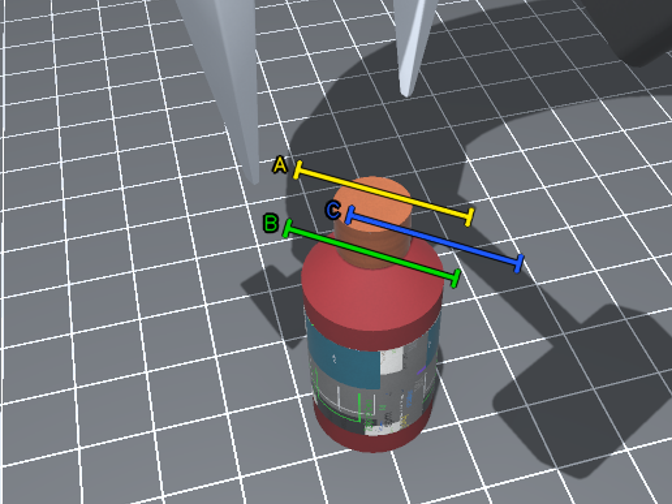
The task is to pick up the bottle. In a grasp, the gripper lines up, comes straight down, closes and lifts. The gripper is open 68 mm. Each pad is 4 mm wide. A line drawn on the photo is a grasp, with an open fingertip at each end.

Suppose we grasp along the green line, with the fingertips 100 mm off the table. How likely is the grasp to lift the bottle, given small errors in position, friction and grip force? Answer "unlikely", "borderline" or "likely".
likely
